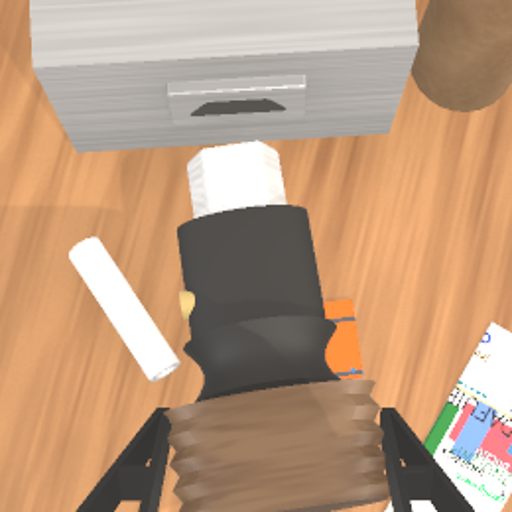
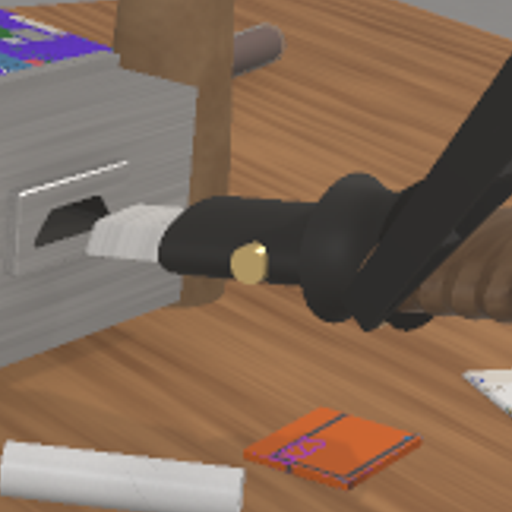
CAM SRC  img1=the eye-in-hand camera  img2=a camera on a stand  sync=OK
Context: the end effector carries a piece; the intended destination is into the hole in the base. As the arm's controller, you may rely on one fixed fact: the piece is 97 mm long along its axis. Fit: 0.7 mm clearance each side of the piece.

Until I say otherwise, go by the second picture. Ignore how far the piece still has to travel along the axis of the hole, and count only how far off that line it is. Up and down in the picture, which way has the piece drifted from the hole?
Up

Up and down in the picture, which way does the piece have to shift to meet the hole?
Down

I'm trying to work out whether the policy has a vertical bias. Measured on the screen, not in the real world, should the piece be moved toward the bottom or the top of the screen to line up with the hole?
Bottom

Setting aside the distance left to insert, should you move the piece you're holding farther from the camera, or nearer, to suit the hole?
Farther

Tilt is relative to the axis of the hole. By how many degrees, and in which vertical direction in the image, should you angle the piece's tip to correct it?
10° up

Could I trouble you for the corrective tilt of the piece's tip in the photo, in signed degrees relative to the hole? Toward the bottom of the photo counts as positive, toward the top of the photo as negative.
-10°

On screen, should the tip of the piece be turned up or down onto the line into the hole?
up
